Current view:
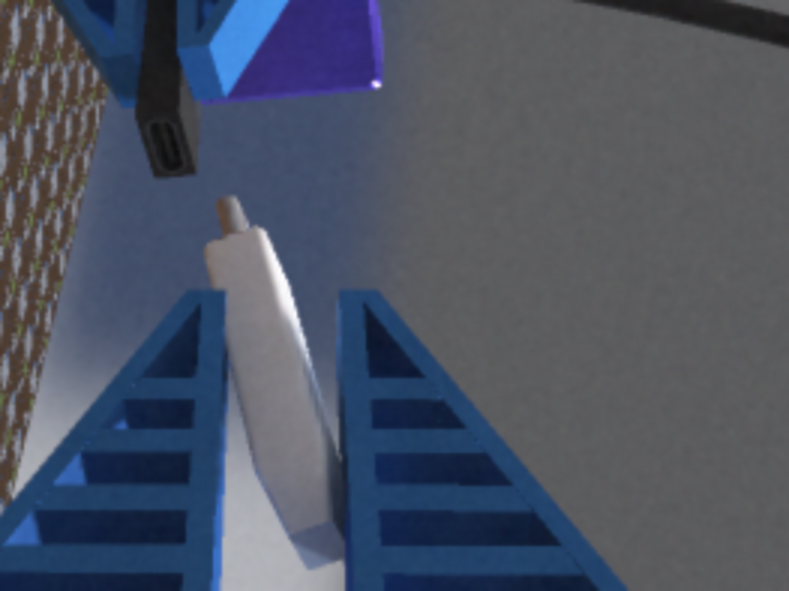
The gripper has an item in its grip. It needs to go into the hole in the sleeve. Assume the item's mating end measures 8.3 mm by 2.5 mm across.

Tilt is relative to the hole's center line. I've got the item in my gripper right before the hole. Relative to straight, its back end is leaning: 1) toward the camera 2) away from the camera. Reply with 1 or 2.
1

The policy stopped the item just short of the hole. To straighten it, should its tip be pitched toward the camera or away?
Its tip should be pitched toward the camera.

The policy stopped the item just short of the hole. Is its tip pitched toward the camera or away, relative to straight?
Its tip is pitched away from the camera.

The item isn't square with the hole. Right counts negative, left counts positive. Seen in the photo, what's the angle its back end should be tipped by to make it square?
12.2°

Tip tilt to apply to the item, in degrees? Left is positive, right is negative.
-12.2°

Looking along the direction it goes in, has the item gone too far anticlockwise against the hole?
Yes

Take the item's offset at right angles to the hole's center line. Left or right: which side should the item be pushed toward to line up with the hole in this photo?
left

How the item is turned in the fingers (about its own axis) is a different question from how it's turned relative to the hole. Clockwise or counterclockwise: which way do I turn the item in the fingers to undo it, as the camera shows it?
clockwise

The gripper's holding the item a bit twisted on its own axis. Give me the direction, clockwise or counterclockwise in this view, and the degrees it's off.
Counterclockwise, 14.9°

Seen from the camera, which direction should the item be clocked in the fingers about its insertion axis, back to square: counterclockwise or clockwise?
clockwise
